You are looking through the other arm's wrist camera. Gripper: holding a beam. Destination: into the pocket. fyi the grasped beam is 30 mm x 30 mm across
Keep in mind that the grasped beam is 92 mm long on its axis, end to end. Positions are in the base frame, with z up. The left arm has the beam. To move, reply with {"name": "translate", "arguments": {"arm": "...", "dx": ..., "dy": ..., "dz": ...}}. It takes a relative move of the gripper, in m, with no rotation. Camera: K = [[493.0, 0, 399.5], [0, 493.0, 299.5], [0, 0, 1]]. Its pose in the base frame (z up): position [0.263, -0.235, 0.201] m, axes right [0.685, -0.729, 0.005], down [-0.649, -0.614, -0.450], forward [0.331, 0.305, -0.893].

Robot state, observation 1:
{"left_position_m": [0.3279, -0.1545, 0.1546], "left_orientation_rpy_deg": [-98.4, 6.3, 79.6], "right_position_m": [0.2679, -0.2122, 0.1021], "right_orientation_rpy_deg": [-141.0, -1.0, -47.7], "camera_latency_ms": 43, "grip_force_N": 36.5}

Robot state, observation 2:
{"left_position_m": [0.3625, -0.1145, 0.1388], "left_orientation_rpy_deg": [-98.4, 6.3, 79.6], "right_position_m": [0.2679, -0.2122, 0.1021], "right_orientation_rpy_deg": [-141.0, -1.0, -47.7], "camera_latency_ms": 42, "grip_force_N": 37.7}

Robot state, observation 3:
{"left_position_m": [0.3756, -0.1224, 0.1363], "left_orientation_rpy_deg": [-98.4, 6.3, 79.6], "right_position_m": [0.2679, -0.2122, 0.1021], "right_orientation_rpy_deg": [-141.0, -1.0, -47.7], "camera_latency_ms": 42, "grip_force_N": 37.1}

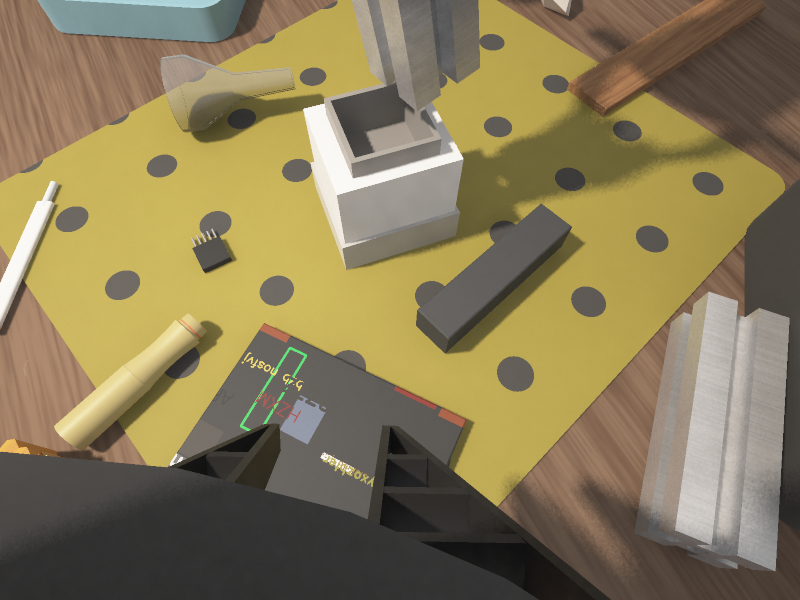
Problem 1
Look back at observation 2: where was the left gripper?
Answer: [0.3625, -0.1145, 0.1388]
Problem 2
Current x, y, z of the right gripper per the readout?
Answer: [0.2679, -0.2122, 0.1021]
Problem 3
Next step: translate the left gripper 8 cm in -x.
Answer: {"name": "translate", "arguments": {"arm": "left", "dx": -0.0800, "dy": 0.0000, "dz": 0.0000}}
